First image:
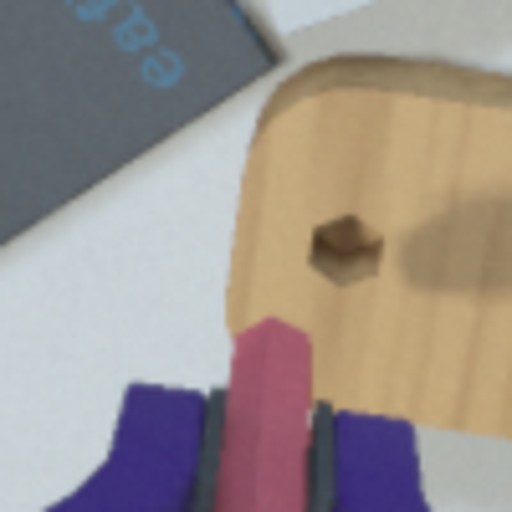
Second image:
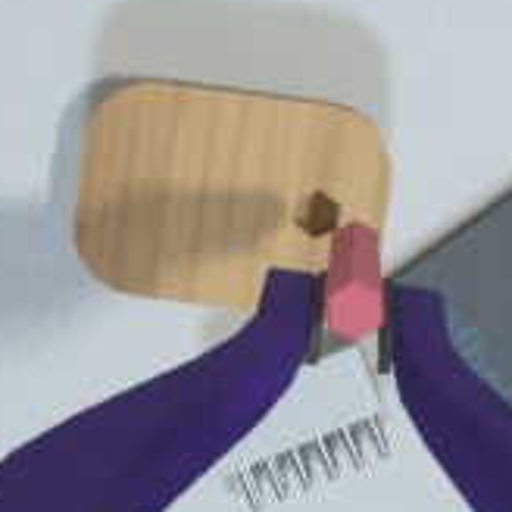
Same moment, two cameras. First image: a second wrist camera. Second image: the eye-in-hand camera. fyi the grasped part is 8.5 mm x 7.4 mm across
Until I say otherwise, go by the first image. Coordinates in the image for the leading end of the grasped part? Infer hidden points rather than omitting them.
(273, 352)
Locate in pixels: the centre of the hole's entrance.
(346, 251)
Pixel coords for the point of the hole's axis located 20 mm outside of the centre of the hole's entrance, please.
(339, 332)
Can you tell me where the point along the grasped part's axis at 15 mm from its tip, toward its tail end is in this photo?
(267, 424)
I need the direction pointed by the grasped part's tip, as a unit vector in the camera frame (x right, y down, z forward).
[0.02, -0.29, 0.96]
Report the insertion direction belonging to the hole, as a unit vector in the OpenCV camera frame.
[0.05, -0.31, 0.95]
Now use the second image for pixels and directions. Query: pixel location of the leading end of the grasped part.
(355, 244)
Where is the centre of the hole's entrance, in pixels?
(317, 214)
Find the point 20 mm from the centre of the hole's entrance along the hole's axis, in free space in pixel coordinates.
(317, 234)
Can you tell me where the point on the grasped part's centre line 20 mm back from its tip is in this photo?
(355, 274)
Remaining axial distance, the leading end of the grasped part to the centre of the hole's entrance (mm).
26 mm
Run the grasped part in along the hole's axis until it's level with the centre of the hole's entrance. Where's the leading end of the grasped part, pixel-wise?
(351, 217)
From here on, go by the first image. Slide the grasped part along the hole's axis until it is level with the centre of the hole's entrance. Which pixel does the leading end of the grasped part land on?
(290, 245)
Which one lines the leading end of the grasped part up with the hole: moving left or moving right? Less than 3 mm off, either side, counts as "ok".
right
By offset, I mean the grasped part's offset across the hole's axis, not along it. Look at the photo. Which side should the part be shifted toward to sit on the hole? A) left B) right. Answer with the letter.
B
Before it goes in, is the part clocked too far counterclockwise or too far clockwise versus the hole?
counterclockwise
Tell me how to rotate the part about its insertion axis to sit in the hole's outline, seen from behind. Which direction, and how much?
Clockwise, 10 degrees
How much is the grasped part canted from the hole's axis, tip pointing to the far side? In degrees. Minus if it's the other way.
+2
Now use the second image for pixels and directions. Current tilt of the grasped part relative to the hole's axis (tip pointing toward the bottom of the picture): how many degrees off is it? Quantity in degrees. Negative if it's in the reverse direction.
-1
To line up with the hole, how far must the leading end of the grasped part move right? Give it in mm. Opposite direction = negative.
-6
